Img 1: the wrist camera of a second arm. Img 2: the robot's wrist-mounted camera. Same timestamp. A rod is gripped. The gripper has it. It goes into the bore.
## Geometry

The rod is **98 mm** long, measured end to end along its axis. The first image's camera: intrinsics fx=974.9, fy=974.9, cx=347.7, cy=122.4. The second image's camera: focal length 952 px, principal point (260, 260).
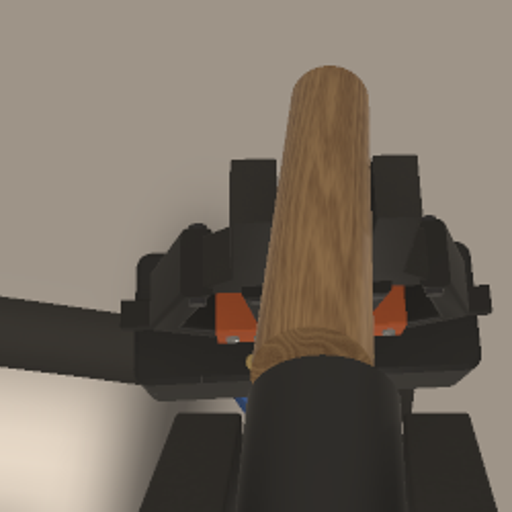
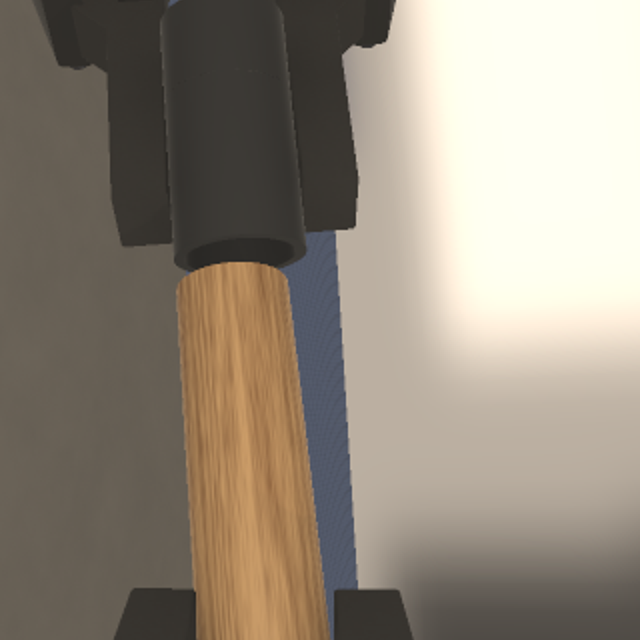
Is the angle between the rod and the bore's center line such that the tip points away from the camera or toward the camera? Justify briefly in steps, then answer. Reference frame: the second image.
If it were straight, the rod would be seen about 74° from end-on
It's seen about 64° from end-on
Its rear end leans 74 - 64 = 10° toward the camera, so its tip points away from the camera
Final answer: away
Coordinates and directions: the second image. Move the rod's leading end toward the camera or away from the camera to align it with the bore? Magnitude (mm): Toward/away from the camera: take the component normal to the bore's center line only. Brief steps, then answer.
The second image: tip at (232, 288), bore at (240, 256)
The first image: tip at (312, 376), bore at (323, 405)
Let g be the gap along the axis, d the offset away from the second image's camera, and s the offset to the right in the second image
s ≈ -1.8 mm
In the second image it looks 5.3 mm out along the axis: 0.95 g + 0.31 d = 5.3
In the first image it looks 4.3 mm out along the axis: 0.8 g + 0.6 d + 0.02 s = 4.3
Solving: g = 5.7 mm, d = -0.4 mm
Final answer: away, 0.4 mm
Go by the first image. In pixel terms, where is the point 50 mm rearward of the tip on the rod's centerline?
(323, 205)
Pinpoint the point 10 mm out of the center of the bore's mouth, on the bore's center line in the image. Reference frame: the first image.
(325, 352)
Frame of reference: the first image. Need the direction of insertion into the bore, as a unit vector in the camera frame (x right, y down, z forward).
[0.00, 0.60, -0.80]
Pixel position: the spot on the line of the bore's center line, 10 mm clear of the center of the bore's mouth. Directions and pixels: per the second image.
(245, 312)
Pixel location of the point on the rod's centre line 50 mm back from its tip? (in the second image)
(259, 596)
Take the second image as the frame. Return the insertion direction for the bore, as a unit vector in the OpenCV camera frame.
[-0.08, -0.95, 0.30]
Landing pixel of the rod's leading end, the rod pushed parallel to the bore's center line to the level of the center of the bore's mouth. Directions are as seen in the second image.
(229, 256)
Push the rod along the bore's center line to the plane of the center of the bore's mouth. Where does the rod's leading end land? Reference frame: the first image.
(311, 406)
